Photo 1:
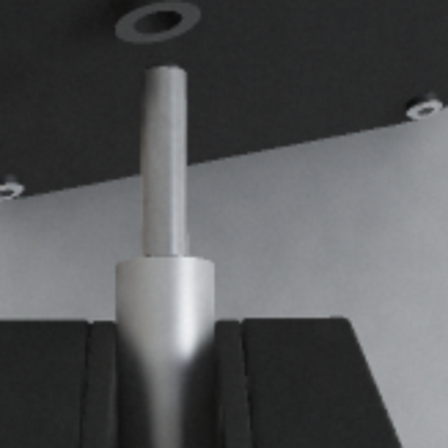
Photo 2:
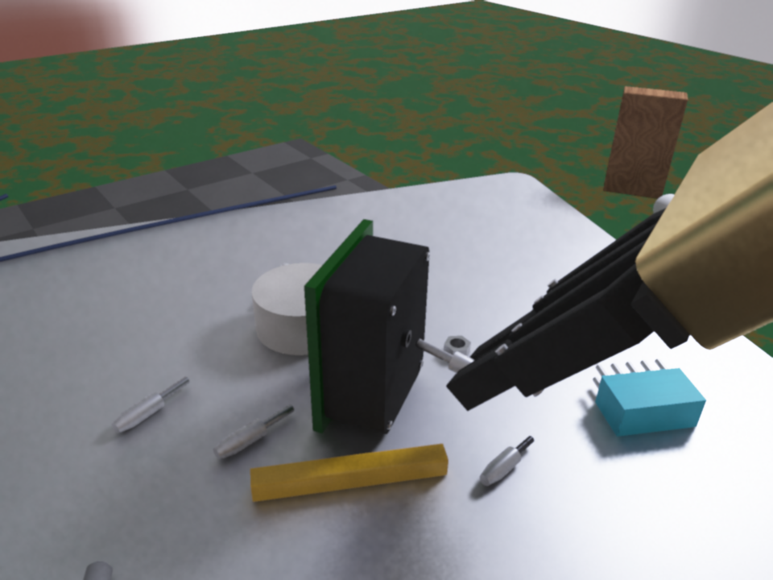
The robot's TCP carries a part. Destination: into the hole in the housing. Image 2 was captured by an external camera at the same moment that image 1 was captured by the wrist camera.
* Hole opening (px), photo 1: (157, 22)
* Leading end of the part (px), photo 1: (163, 66)
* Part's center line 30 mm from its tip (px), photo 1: (166, 403)
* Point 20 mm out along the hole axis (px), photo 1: (203, 228)
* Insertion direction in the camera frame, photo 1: [-0.20, -0.91, 0.35]
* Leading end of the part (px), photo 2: (417, 342)
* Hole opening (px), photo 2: (408, 338)
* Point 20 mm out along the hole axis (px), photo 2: (452, 349)
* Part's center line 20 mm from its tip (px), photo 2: (457, 362)
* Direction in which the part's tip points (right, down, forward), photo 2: [-0.84, -0.40, 0.36]
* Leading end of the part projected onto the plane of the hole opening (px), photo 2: (408, 340)
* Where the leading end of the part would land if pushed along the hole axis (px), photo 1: (154, 25)

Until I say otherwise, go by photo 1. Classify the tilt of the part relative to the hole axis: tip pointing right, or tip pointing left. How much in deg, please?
Right, 12 degrees

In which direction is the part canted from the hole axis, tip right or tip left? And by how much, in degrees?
Right, 12 degrees

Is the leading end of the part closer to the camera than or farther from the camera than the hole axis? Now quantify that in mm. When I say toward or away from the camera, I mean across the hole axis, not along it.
Farther, 1 mm

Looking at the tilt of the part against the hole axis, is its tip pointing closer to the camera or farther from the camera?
Closer

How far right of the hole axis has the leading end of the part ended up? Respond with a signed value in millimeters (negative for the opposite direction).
0

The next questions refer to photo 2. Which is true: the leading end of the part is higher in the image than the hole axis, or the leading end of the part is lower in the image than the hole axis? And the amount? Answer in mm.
Lower, 1 mm

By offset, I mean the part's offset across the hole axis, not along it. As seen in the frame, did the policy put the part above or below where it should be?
Below
